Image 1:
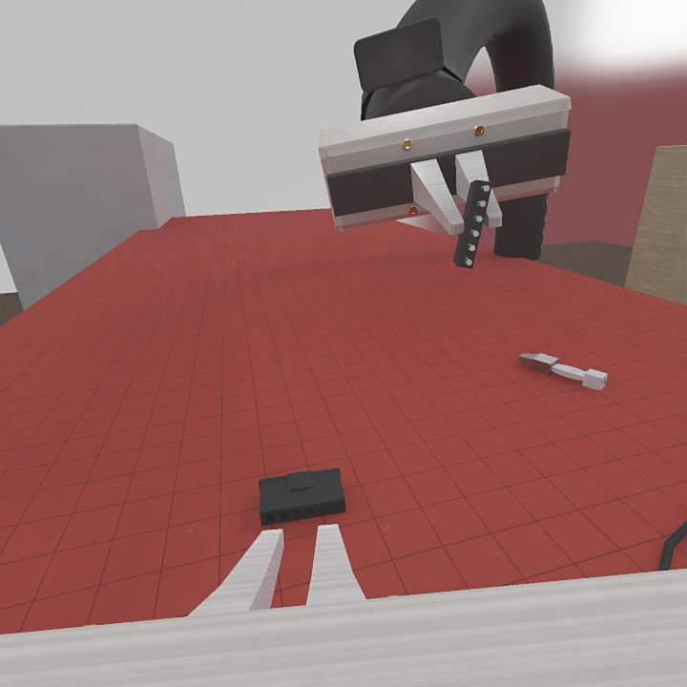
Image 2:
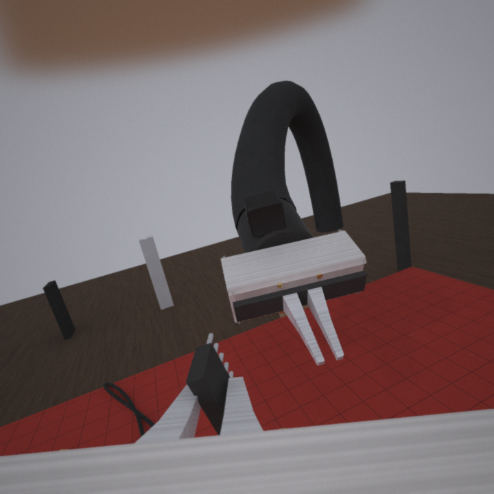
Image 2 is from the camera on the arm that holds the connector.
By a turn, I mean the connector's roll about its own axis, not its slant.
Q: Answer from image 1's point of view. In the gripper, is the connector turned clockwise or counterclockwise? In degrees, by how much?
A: 18.5° clockwise
